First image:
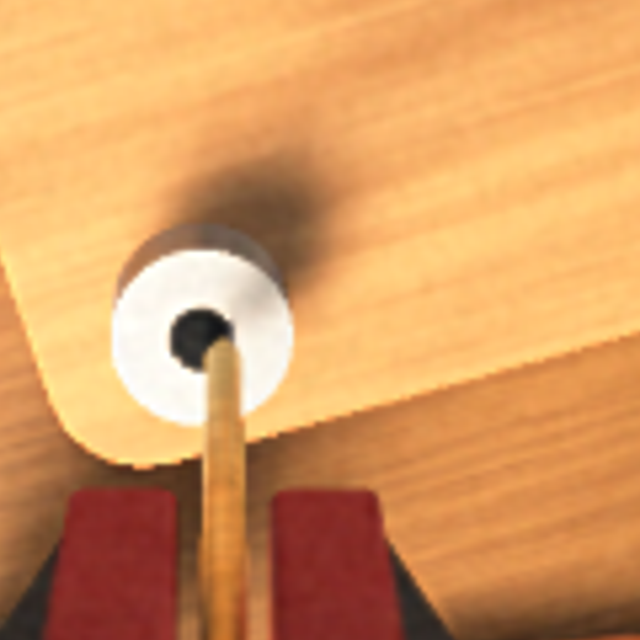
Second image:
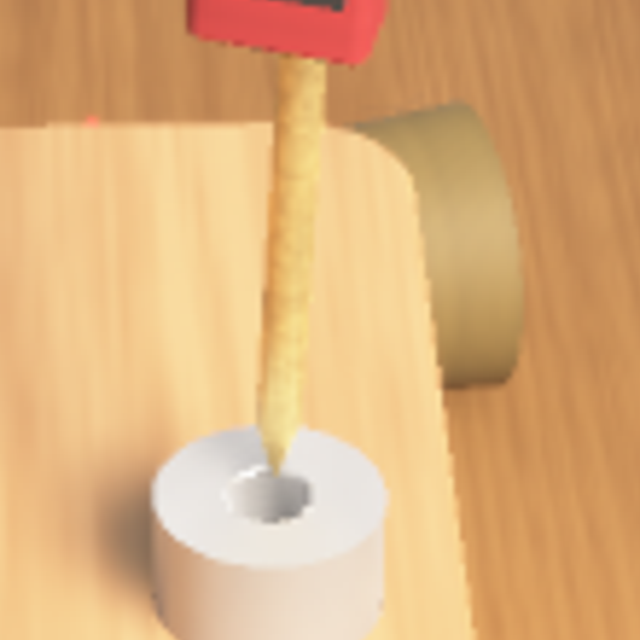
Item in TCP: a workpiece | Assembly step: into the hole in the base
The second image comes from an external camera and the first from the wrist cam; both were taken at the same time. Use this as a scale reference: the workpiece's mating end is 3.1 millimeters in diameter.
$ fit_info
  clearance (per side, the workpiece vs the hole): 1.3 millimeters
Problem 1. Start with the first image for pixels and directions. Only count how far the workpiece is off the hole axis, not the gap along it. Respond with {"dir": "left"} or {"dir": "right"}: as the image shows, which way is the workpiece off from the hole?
{"dir": "right"}

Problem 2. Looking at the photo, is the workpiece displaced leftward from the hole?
No

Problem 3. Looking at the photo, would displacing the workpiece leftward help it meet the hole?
Yes

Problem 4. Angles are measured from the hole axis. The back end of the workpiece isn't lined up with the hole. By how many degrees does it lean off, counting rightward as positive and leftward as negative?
-2.1°

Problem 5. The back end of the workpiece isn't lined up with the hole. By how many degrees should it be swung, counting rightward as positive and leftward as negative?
+2.1°

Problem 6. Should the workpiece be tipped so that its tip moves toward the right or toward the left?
Its tip should move toward the left.

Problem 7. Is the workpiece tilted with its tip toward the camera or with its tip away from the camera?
It's tilted 2.4° with its tip toward the camera.

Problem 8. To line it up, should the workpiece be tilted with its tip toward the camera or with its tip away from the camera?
Tilt it 2.4° with its tip away from the camera.
